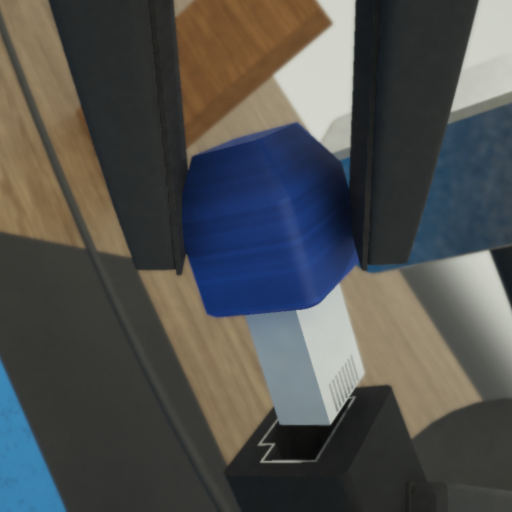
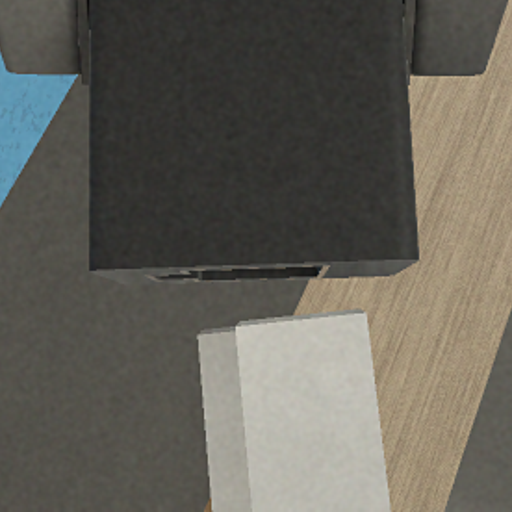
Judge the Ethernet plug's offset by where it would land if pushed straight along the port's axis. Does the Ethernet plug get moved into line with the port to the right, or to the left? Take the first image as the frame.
left
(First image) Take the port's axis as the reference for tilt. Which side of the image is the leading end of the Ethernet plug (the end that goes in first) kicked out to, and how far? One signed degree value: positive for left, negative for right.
5°
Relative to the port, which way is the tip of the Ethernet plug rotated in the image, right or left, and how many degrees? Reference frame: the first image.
Left, 5 degrees
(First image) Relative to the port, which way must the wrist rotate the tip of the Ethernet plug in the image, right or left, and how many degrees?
Right, 5 degrees
